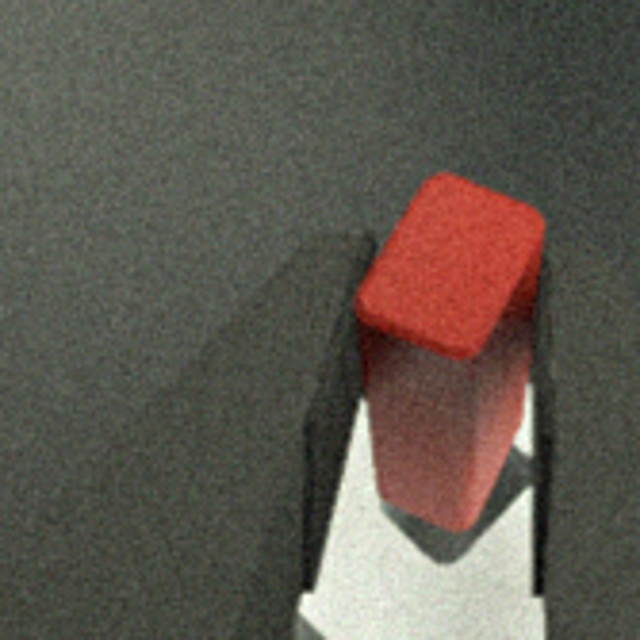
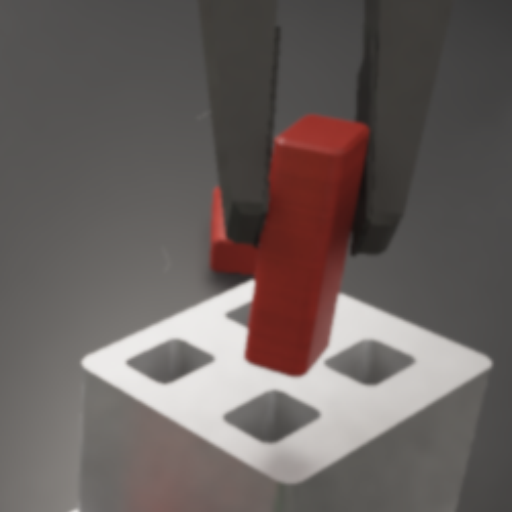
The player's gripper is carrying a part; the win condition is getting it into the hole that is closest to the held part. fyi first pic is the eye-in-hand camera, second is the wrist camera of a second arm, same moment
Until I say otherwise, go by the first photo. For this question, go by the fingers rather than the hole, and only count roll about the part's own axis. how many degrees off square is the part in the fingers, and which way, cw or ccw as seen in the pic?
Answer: 23° cw
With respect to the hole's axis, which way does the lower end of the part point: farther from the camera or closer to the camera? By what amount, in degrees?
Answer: farther, 1 deg
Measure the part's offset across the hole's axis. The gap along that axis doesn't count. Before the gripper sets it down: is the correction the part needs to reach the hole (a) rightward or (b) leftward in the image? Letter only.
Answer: a
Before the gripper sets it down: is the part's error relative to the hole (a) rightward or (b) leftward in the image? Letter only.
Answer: b
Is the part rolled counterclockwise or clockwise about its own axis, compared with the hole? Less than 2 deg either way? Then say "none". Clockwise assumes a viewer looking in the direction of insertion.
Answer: counterclockwise
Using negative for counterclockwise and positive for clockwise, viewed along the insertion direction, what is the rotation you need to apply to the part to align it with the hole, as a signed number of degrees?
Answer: +18°
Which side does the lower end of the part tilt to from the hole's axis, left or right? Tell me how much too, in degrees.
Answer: right, 2 deg
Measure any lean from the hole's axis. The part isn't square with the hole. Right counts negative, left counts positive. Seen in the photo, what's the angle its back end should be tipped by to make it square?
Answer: -2°
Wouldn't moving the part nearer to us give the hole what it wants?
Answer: No
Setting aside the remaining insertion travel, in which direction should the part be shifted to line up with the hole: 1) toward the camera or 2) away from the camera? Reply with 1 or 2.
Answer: 2
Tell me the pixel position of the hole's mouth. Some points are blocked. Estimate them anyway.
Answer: [458, 485]
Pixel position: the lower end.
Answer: [451, 452]
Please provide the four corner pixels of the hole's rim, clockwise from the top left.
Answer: [369, 502], [470, 403], [545, 470], [445, 575]
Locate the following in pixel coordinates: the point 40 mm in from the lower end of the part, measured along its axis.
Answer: [451, 286]
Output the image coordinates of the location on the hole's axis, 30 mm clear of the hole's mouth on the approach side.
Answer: [468, 377]
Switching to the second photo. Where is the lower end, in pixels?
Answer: [286, 354]
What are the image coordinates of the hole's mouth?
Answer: [271, 415]
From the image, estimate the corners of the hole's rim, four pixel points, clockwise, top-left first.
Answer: [216, 417], [274, 386], [327, 414], [269, 447]
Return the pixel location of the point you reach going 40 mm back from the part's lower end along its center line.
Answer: [318, 159]
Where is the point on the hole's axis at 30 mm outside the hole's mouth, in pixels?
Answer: [289, 282]
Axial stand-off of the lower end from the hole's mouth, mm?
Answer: 13.5 mm
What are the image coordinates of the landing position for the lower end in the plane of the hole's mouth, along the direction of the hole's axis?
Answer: [278, 412]
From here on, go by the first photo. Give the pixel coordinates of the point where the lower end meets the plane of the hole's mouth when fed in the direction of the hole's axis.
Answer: [447, 496]
